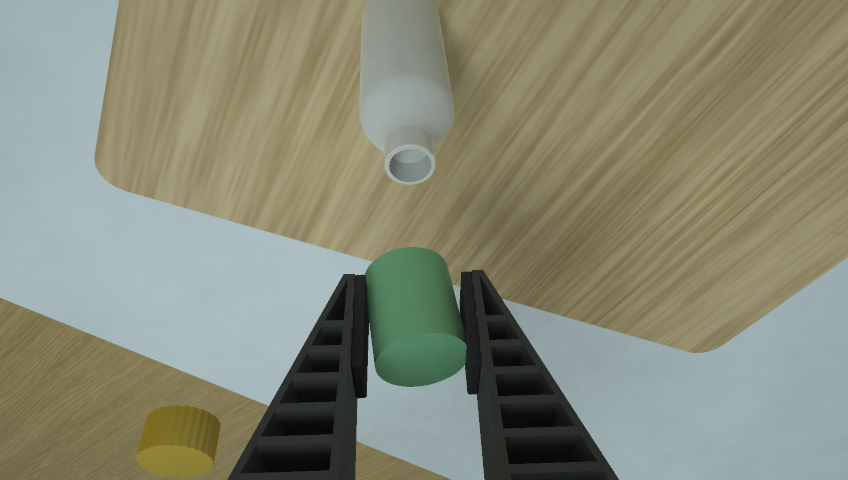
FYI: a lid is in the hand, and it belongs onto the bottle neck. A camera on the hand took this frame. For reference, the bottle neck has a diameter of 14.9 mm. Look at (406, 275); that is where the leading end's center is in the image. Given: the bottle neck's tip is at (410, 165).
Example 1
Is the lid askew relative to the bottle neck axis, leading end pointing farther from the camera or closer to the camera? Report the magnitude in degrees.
0°
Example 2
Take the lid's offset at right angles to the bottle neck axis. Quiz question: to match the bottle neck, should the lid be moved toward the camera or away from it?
Toward it
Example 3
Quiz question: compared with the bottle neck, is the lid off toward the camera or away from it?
Away from it
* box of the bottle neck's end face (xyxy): [384, 145, 435, 185]
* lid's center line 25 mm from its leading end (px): (422, 359)
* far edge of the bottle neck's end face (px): (411, 185)
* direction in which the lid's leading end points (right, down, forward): [-0.16, -0.72, 0.68]
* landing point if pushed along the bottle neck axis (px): (401, 177)
